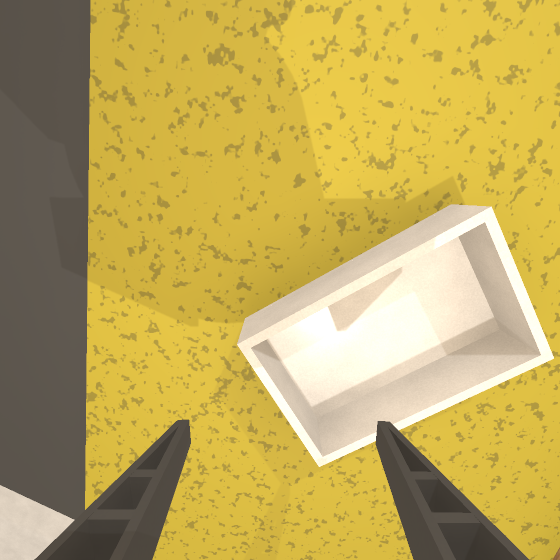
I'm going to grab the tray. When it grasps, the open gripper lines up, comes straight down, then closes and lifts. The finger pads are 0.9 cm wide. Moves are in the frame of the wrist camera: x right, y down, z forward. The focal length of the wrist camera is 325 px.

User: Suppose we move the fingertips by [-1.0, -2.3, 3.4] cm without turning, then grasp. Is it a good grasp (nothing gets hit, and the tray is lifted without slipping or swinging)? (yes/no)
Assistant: yes

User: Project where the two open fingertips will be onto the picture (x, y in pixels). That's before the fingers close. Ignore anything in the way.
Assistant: [188, 342] and [329, 343]
